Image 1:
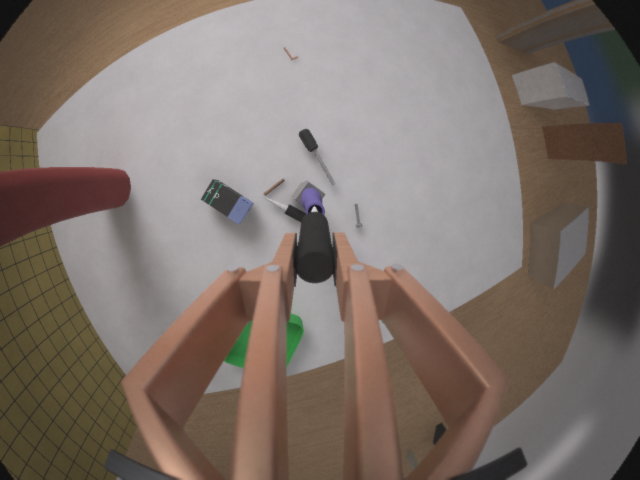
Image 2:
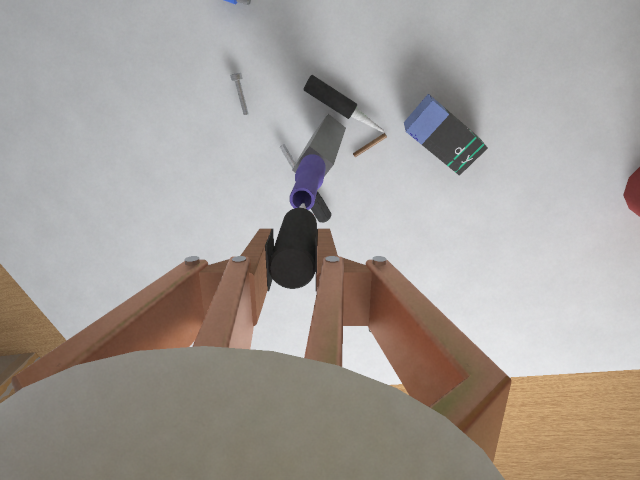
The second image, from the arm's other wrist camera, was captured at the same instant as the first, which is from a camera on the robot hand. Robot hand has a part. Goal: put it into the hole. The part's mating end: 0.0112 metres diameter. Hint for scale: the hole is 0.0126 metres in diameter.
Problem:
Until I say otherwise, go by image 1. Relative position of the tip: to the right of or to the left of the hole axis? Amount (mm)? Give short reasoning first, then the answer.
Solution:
Tip at [314, 207], hole at [315, 211]
Gap along the axis ≈ 0.3 mm
Pushed straight in, it lands at [314, 207]
Its miss has a component of 0.9 px left
Scale that way ≈ 1.17 px/mm
Offset = 0.9 / 1.17 = 0.8 mm
Final answer: 0.8 mm left
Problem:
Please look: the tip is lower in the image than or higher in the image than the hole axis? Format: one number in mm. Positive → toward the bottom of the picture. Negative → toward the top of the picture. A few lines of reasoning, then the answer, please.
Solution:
Tip at [314, 207], hole at [315, 211]
Gap along the axis ≈ 0.3 mm
Pushed straight in, it lands at [314, 207]
Its miss has a component of 4.0 px toward the top of the picture
Scale that way ≈ 1.15 px/mm
Offset = 4.0 / 1.15 = 3.5 mm
Final answer: -3.5
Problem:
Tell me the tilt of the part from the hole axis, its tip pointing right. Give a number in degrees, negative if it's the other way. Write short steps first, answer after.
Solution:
Tip at [314, 207]
50 mm back along its center line: [314, 228]
If it were straight, that would be at [319, 222]
The difference has a component of 4.5 px left
At about 1.55 px/mm, that's 4.5 / 1.55 = 2.9 mm
Its back end leans asin(2.9 / 50) = 3° that way, so its tip points right
Final answer: 3
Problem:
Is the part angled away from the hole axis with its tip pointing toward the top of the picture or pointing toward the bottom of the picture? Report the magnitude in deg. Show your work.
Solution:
Tip at [314, 207]
50 mm back along its center line: [314, 228]
If it were straight, that would be at [319, 222]
The difference has a component of 6.4 px toward the bottom of the picture
At about 1.49 px/mm, that's 6.4 / 1.49 = 4.3 mm
Its back end leans asin(4.3 / 50) = 5° that way, so its tip points toward the top of the picture
Final answer: 5° up
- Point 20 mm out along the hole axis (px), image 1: [317, 217]
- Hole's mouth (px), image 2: [301, 199]
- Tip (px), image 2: [303, 204]
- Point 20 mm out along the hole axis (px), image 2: [298, 210]
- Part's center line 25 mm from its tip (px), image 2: [301, 215]
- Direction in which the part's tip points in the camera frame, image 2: [0.00, -0.34, 0.94]
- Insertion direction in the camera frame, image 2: [0.06, -0.42, 0.91]
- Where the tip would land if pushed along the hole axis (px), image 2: [303, 204]
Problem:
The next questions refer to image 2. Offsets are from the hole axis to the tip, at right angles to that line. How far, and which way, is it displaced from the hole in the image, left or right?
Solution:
1.8 mm right
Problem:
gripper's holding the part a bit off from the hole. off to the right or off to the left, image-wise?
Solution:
to the right
